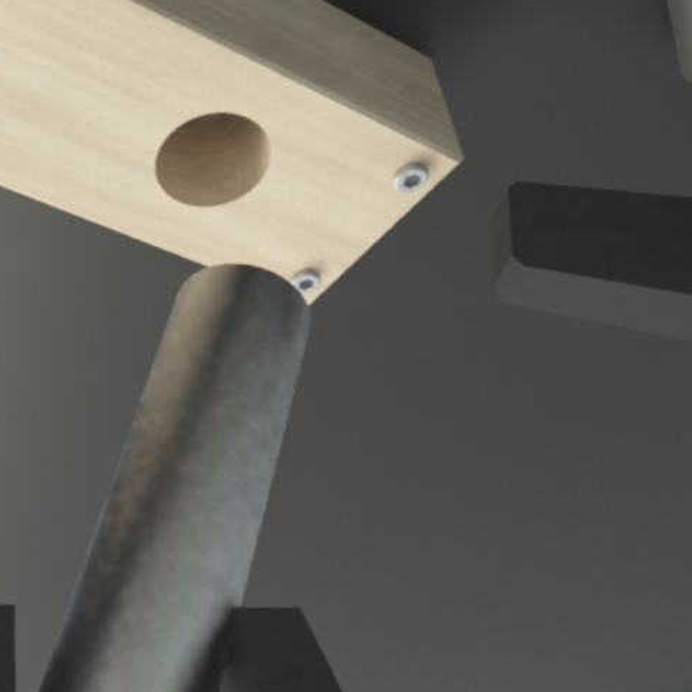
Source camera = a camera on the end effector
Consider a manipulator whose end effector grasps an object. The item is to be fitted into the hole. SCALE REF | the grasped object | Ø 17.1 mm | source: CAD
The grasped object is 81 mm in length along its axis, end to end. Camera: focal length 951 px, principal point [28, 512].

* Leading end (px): [241, 314]
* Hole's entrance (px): [212, 162]
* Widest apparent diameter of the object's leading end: 136 px
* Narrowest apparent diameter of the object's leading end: 95 px

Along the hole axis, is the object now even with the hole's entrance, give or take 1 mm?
No
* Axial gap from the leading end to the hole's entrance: 36 mm
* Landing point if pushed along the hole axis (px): [216, 127]
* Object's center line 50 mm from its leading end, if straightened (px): [293, 691]
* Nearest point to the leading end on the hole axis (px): [236, 346]

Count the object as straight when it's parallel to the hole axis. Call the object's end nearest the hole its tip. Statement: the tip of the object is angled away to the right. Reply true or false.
true

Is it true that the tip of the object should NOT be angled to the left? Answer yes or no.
no

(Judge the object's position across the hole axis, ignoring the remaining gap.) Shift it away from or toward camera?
Away

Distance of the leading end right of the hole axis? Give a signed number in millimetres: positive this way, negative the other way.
+1

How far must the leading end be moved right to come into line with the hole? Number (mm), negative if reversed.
-1
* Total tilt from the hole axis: 18.1 degrees
